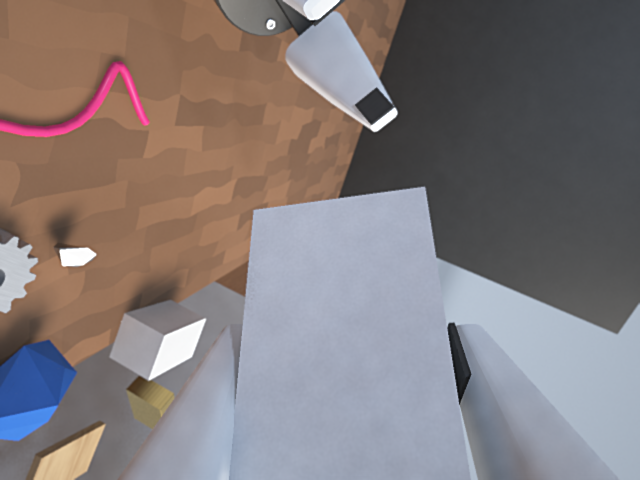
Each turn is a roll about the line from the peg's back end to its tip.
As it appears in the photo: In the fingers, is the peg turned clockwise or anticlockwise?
anticlockwise
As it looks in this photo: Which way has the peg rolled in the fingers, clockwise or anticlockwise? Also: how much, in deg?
13.2° anticlockwise
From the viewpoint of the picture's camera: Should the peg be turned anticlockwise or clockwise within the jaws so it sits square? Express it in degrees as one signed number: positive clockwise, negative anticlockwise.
+13.2
